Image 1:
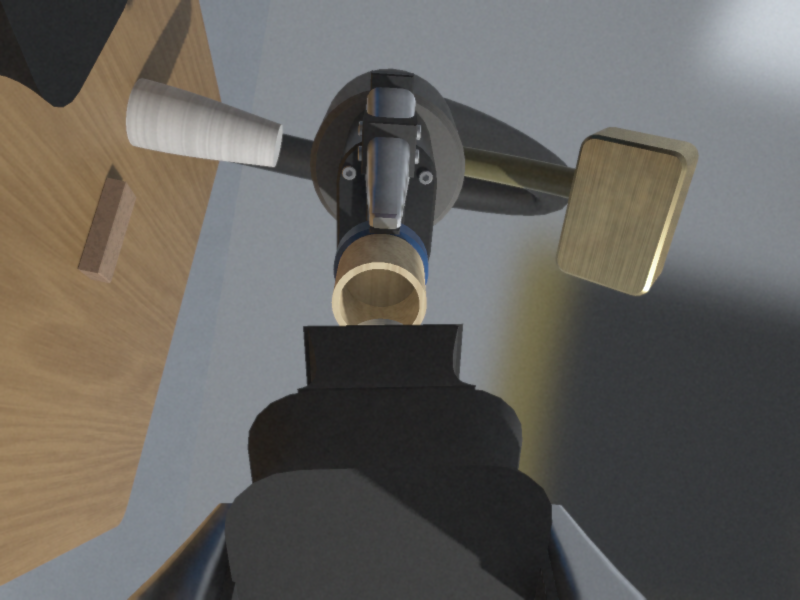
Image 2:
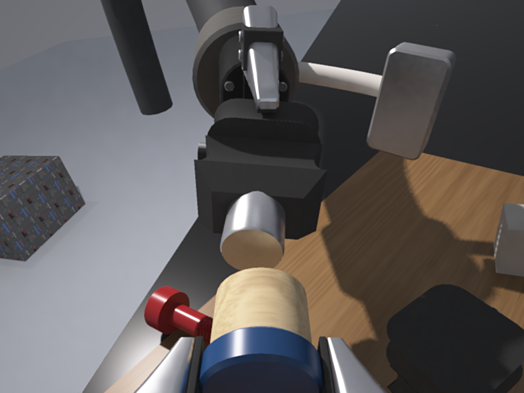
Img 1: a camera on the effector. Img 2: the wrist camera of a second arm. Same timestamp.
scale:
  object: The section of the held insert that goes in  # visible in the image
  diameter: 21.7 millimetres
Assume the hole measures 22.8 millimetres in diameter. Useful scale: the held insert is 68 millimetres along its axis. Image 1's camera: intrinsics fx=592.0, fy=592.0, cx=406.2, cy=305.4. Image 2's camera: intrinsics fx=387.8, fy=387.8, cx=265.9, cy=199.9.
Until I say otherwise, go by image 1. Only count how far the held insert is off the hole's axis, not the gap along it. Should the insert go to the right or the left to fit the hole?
It should go to the left.

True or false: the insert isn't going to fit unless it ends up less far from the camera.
True

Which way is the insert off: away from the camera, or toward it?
away

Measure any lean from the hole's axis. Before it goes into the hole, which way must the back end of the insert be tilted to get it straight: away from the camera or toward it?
The back end must be tilted 3.8° away from the camera.

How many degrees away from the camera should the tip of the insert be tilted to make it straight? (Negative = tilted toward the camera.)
-3.8°

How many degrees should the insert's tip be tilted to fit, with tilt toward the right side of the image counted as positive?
2.7°
